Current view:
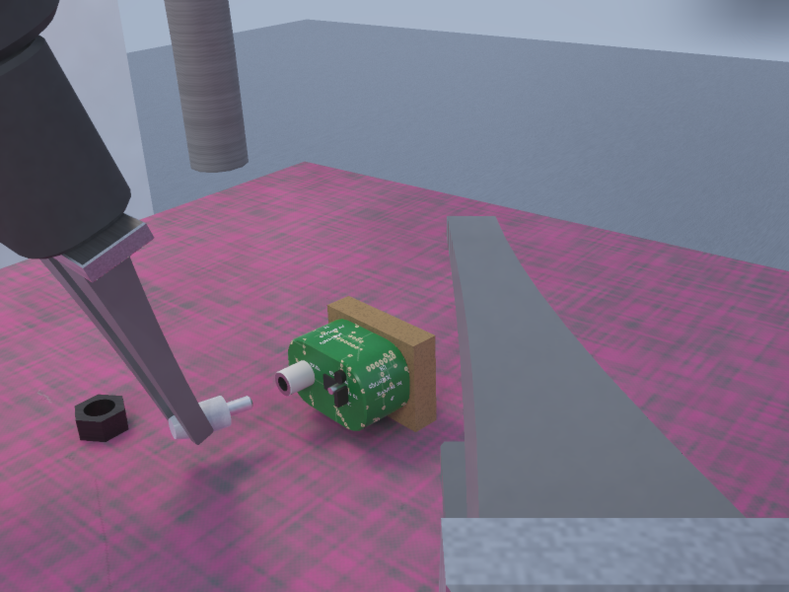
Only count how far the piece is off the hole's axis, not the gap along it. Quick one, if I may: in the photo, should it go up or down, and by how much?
Up, 1 mm
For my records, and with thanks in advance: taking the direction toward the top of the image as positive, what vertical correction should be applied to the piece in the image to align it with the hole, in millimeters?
+1 mm
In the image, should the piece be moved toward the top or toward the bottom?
Top
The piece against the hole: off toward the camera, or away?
away
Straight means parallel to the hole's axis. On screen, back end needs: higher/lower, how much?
Lower, 7°
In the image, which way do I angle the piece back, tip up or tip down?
Tip up
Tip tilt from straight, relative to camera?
9° toward the camera.
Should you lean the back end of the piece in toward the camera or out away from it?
toward
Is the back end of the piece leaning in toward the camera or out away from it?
away
